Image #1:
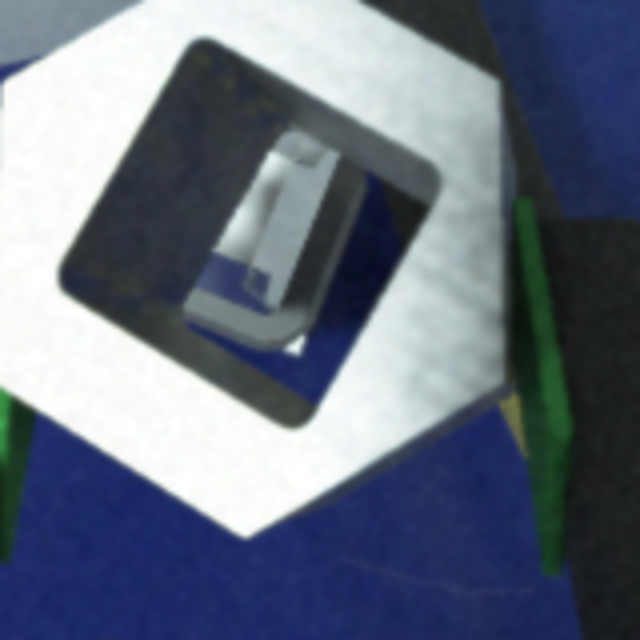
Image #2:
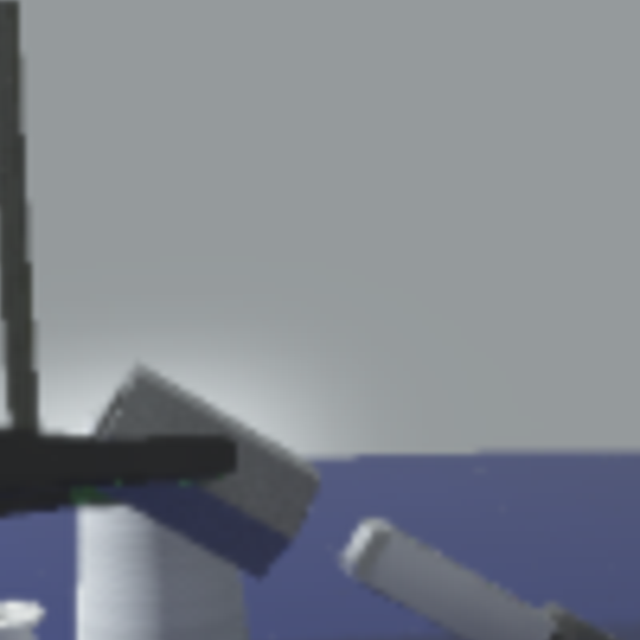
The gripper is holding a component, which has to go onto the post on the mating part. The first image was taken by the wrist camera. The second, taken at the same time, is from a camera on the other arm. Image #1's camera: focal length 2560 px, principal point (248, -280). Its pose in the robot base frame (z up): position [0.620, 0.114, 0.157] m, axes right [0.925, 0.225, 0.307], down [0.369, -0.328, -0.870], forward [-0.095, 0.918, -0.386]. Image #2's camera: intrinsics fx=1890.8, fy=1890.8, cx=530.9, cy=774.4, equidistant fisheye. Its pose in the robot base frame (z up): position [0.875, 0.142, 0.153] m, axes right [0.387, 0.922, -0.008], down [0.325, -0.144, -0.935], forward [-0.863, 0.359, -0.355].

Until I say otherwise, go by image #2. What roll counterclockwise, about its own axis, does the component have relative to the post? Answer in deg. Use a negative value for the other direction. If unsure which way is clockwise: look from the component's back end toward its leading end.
-8
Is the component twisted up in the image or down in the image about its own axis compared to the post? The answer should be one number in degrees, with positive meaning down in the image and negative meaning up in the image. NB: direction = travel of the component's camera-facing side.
8
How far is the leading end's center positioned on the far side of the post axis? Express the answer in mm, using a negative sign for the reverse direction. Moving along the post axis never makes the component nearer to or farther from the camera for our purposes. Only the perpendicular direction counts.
-6.2
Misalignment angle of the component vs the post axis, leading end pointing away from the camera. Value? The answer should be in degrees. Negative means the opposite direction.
-7
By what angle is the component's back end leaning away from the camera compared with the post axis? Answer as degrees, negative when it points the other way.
7
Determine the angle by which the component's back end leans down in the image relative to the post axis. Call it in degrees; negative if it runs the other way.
0
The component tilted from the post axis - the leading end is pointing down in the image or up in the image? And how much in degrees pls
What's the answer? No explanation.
0°
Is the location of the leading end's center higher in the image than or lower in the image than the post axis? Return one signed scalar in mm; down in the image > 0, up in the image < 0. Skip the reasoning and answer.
2.2
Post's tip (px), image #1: (220, 192)
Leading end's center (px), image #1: (328, 278)
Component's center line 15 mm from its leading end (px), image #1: (293, 257)
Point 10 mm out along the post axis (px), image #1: (215, 183)
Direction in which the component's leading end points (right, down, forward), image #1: [0.12, 0.26, 0.96]
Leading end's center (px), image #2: (287, 522)
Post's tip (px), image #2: (358, 543)
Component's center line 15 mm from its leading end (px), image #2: (197, 470)
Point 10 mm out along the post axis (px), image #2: (302, 512)
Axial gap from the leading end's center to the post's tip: 13.5 mm
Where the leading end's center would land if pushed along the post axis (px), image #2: (364, 565)
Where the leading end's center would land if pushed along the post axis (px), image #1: (323, 279)
